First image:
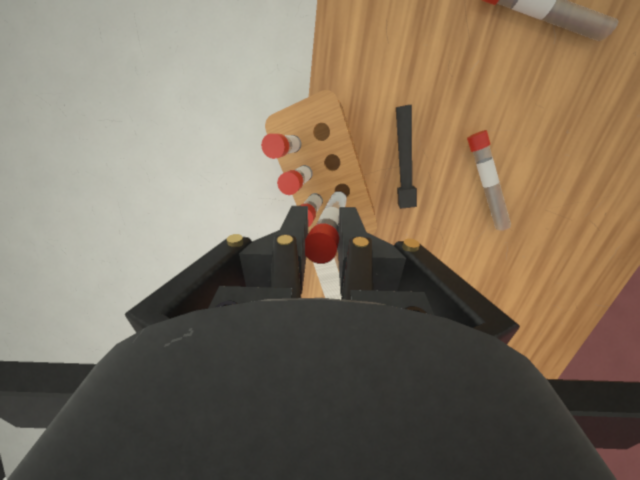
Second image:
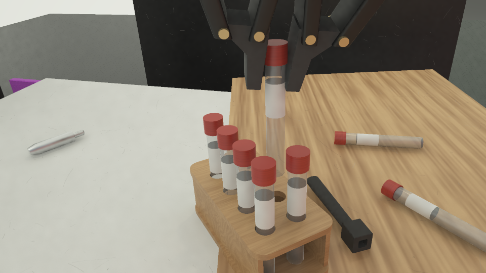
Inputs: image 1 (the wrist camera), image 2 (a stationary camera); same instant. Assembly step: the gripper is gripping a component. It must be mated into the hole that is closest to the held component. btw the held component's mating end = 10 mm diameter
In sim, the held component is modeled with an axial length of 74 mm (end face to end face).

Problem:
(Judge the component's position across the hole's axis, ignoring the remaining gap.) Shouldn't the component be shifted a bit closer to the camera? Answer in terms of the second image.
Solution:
No
